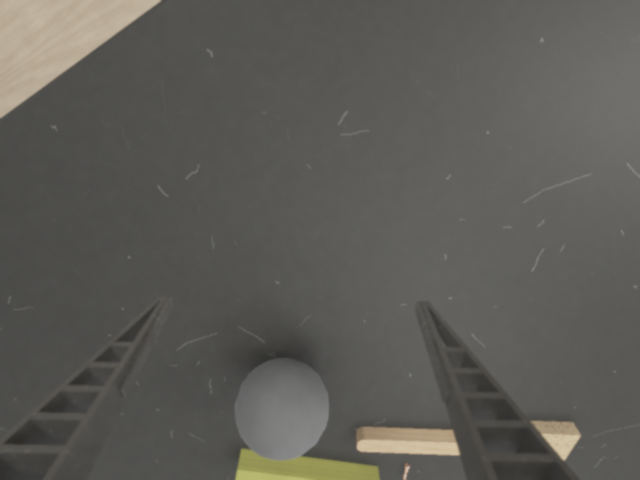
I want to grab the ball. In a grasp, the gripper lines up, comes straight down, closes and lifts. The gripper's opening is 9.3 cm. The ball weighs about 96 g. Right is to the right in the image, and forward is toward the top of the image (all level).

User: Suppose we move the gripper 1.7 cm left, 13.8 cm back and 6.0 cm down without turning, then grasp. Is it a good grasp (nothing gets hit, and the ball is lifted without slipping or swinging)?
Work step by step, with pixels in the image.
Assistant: Open fingertips: (217, 398) and (349, 400)
Their height above the table: 3.6 cm
Way in: clear.
The fingers overlap it by 3.0 cm from their tips.
Width at the pads: 6.3 cm
Once gripped, the pads press on it about 20° from head-on.
Weight: about 96 g
Center of mass: (282, 406), 1.1 cm horizontally from the middle of where it's gripped
The pads can hold that.
Answer: Yes

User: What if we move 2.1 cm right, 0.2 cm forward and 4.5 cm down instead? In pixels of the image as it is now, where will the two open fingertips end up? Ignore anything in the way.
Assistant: (246, 239) and (439, 242)

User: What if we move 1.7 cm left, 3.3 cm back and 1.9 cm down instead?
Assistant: (163, 329) and (361, 332)

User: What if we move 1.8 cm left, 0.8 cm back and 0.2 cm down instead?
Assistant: (133, 313) and (365, 317)

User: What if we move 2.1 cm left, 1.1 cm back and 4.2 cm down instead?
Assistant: (163, 264) and (351, 267)
